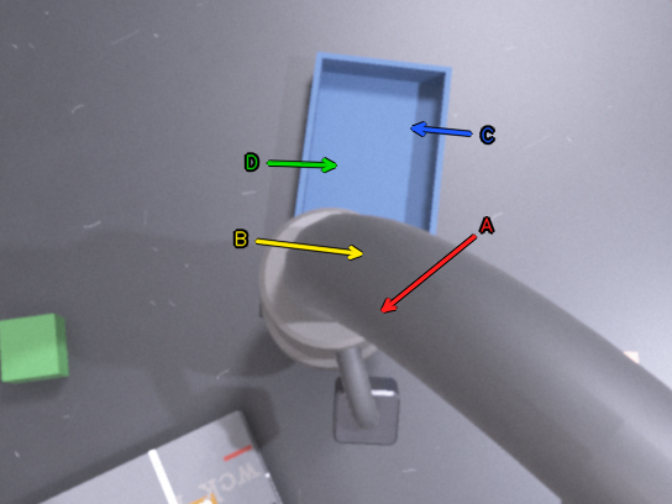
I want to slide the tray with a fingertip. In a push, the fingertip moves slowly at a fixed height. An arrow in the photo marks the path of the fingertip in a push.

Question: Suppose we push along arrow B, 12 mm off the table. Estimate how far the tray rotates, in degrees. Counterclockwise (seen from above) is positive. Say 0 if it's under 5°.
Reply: 26
